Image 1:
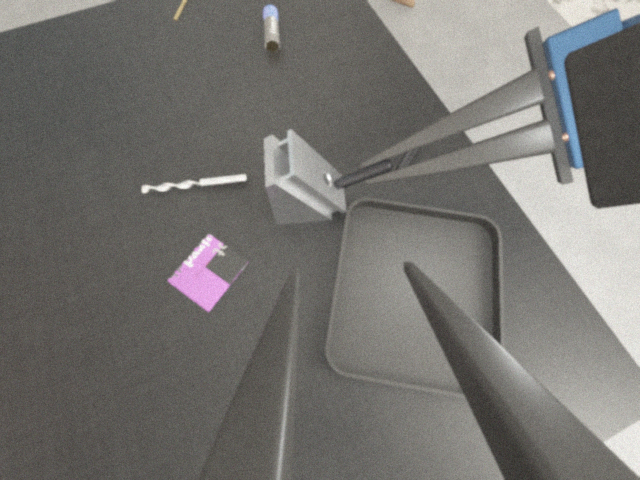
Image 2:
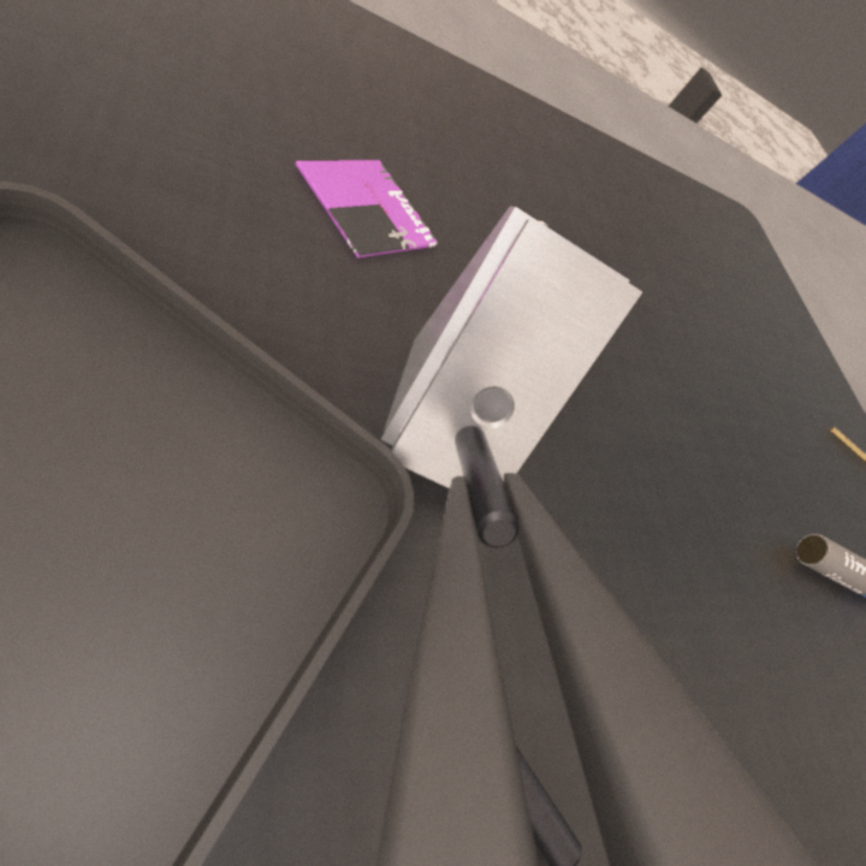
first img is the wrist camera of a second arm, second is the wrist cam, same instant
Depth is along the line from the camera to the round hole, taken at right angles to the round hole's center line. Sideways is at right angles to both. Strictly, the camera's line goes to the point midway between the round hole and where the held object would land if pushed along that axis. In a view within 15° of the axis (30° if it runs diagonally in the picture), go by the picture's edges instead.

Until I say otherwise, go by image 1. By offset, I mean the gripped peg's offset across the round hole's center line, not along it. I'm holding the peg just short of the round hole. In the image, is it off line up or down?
down
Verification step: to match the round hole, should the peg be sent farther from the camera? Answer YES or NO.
NO
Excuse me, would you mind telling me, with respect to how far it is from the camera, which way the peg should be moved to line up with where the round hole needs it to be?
Nearer the camera
